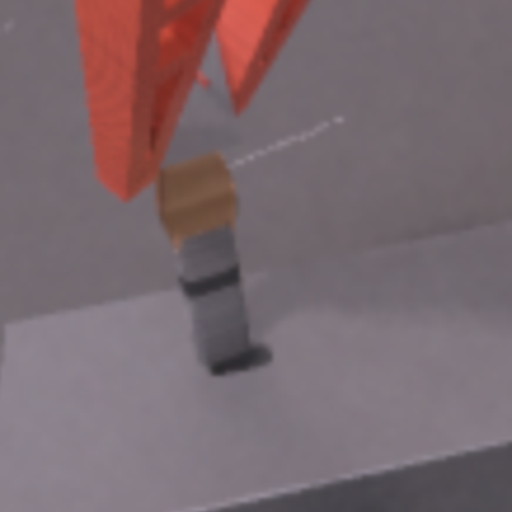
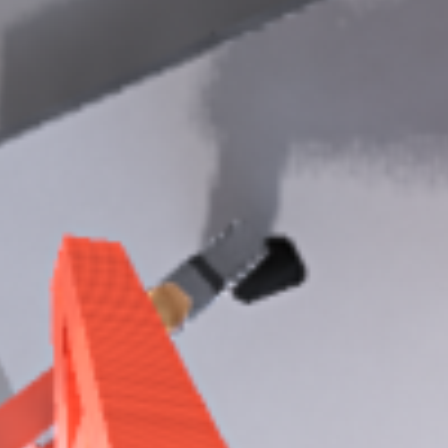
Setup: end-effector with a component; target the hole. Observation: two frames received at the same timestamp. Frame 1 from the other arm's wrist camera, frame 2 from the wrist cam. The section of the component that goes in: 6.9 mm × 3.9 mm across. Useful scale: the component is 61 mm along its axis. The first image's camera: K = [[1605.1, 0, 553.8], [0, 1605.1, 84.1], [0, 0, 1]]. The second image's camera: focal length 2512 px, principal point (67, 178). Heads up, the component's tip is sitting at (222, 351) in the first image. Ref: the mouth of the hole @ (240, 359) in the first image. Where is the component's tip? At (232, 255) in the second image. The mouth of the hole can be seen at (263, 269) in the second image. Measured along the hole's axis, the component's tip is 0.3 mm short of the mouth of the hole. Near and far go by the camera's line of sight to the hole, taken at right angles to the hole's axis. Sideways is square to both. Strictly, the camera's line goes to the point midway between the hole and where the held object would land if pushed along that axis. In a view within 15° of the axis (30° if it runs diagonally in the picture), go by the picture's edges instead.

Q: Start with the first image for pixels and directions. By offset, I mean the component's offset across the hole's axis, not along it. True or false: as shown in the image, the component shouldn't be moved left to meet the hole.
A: True
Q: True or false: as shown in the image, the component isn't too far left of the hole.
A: False
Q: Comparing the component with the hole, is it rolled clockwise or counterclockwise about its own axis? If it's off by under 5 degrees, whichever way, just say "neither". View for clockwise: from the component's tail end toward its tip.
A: counterclockwise
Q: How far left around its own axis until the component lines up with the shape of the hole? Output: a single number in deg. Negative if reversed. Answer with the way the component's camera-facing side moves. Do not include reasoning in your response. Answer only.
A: 19
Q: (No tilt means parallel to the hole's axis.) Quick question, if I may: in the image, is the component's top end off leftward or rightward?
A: It is off 3° rightward.
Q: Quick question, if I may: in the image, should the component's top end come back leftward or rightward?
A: It should come back 3° leftward.
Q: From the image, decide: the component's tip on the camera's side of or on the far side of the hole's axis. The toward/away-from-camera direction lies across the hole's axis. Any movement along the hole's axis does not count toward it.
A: far side
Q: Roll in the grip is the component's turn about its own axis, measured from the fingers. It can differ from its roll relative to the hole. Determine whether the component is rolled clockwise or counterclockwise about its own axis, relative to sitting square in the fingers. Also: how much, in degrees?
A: 26 degrees clockwise
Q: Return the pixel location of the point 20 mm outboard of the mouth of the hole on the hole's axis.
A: (209, 225)
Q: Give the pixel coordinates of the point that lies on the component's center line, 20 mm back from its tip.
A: (199, 215)
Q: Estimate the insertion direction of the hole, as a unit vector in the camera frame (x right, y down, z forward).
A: [0.09, 0.88, 0.46]
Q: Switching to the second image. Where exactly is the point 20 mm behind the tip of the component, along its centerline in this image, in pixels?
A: (139, 330)
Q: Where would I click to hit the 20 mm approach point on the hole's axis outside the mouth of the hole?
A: (164, 351)
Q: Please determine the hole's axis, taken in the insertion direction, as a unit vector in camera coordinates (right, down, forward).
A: [0.46, -0.30, 0.83]
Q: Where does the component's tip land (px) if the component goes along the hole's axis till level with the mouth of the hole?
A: (234, 254)
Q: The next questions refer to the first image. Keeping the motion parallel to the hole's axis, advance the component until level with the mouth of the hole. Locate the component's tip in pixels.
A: (223, 353)
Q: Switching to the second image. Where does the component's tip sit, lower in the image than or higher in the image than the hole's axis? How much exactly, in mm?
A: 2.6 mm higher
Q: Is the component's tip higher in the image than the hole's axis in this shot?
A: yes
